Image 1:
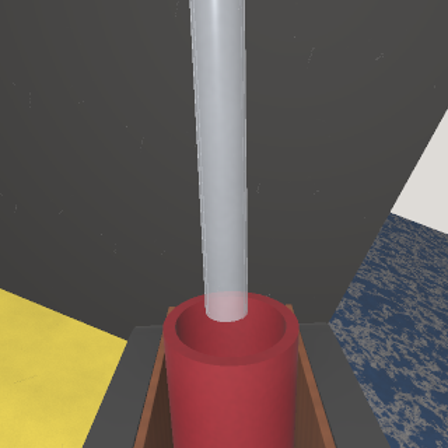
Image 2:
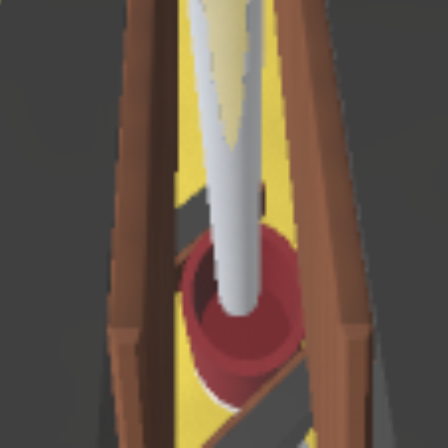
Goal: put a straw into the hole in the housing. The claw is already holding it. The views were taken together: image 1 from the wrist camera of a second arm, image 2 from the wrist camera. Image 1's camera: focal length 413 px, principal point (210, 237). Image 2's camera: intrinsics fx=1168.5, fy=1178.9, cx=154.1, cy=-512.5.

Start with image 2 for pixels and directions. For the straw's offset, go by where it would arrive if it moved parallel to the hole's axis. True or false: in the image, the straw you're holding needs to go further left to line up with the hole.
False

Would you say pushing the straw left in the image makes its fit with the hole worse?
Yes
